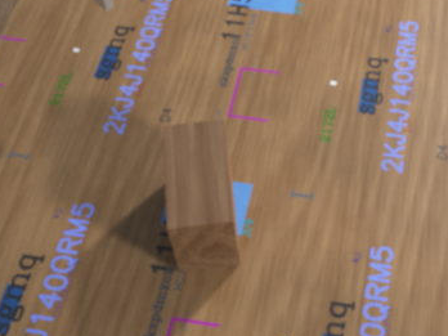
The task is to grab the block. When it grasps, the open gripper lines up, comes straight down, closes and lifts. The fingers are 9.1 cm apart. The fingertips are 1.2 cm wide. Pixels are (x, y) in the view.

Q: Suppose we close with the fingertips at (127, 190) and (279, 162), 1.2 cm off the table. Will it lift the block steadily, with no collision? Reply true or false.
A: true
